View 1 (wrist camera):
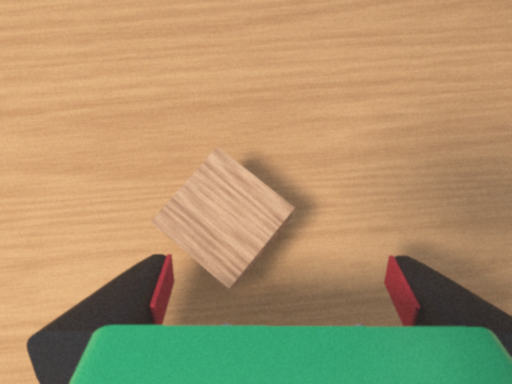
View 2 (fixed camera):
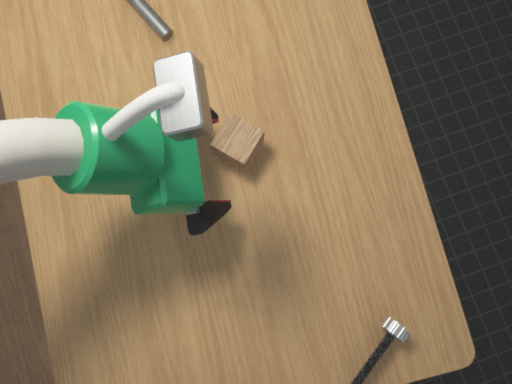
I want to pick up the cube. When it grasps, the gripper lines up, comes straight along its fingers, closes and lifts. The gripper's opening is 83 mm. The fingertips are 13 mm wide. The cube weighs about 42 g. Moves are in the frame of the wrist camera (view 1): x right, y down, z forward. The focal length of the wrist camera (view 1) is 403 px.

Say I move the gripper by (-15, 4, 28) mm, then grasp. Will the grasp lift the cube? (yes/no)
no
